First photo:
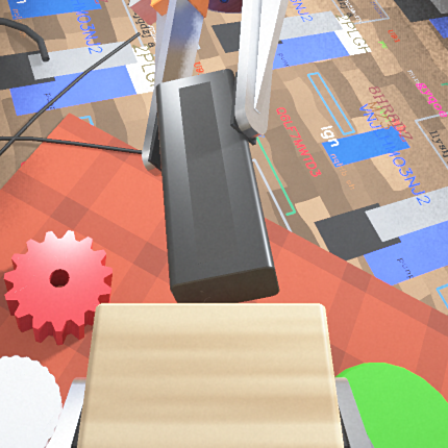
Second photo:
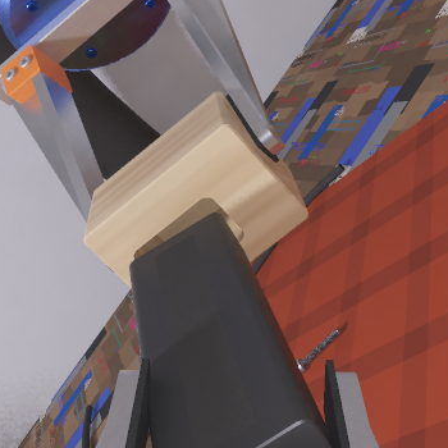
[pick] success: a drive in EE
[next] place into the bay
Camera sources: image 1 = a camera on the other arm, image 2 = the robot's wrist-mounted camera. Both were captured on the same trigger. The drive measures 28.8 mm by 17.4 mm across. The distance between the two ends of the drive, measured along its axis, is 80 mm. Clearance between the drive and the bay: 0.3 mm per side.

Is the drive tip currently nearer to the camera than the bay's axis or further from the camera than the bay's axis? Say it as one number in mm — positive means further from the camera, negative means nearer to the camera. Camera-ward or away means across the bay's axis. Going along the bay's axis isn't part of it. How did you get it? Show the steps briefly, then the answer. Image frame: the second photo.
The second photo: tip at (187, 260), bay at (188, 245)
The first photo: tip at (226, 291), bay at (230, 337)
Let g be the gap along the axis, d the offset away from the second photo's camera, and s the offset to the right in the second photo
s ≈ -0.6 mm
In the second photo it looks 3.9 mm out along the axis: 0.49 g + 0.87 d = 3.9
In the first photo it looks 12.2 mm out along the axis: 0.93 g - 0.29 d - 0.21 s = 12.2
Solving: g = 12.2 mm, d = -2.4 mm
=> -2.4
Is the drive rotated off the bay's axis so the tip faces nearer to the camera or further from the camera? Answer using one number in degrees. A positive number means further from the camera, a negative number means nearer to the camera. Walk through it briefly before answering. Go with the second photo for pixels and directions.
If it were straight, the drive would be seen about 31° from end-on
It's seen about 29° from end-on
Its rear end leans 31 - 29 = 2° nearer to the camera, so its tip points further from the camera
=> 2
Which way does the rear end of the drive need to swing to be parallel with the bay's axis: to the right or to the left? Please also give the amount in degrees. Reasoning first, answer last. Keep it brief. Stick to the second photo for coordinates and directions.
Tip at (187, 260)
50 mm back along its center line: (223, 379)
If it were straight, that would be at (196, 390)
The difference has a component of 27.5 px to the right
At about 4.94 px/mm, that's 27.5 / 4.94 = 5.6 mm
Its rear end leans asin(5.6 / 50) = 6° that way, so its tip points to the left
=> left, 6 degrees
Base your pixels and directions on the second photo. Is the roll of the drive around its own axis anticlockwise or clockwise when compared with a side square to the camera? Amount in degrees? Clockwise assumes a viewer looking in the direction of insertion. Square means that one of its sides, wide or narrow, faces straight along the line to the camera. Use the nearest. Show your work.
Across its tip, its midline runs from (142, 288) to (233, 233)
Square to the camera, that would run from (136, 277) to (238, 244)
So it's rolled about 15° anticlockwise
=> anticlockwise, 15 degrees
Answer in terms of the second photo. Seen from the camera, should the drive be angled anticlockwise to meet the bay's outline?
Yes
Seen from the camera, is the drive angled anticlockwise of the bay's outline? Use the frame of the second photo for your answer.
No
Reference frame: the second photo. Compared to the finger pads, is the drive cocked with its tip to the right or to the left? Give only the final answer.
left
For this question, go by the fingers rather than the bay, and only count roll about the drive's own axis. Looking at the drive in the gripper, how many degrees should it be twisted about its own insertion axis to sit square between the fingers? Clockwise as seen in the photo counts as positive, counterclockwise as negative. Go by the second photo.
29°
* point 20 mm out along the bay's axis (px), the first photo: (229, 269)
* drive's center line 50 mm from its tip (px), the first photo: (206, 154)
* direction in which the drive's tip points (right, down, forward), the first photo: [0.11, 0.74, -0.66]
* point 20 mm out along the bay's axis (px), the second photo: (191, 284)
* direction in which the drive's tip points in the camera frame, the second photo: [-0.19, -0.24, 0.95]
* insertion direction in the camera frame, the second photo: [-0.08, -0.28, 0.96]
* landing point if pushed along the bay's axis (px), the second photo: (186, 238)
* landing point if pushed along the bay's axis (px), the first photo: (227, 334)
